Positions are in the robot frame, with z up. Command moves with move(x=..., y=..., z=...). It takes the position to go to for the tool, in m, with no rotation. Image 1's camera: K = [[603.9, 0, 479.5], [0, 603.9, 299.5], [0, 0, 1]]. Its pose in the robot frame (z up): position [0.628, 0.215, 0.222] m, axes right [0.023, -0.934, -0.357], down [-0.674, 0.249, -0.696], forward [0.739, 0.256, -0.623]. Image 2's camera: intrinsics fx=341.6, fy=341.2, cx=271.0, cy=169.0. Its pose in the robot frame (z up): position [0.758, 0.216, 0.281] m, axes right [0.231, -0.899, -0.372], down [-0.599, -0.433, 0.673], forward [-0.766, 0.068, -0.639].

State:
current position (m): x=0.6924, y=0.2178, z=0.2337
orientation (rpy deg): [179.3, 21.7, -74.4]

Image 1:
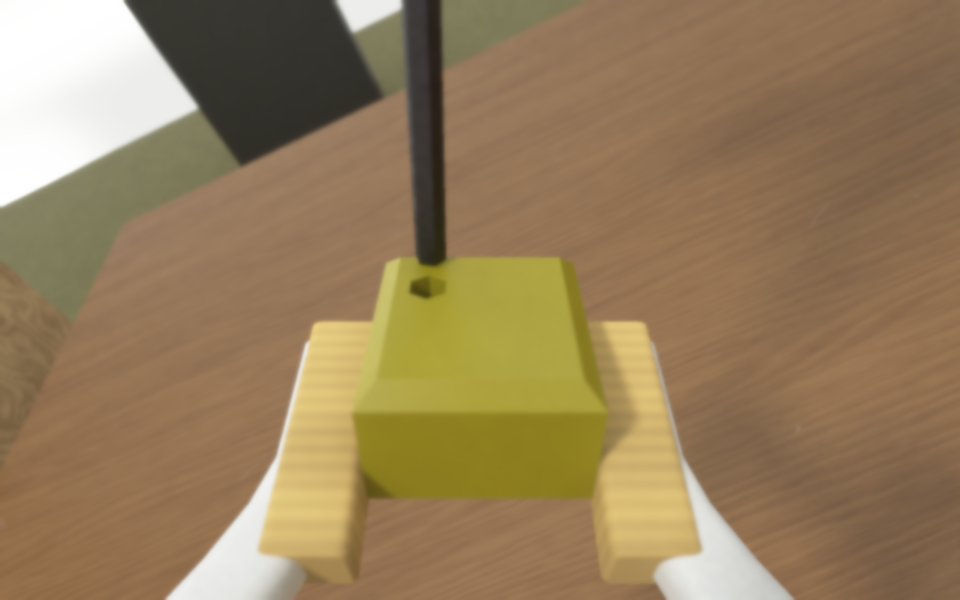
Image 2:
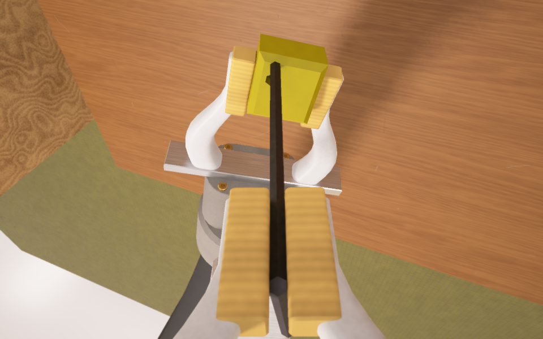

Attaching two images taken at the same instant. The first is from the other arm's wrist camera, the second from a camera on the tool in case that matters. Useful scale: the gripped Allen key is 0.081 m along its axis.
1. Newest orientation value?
[179.3, 21.7, -74.4]

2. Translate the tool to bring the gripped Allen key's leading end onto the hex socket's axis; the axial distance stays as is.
move(x=0.6866, y=0.2175, z=0.2343)

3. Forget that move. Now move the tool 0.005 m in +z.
move(x=0.6924, y=0.2178, z=0.2387)
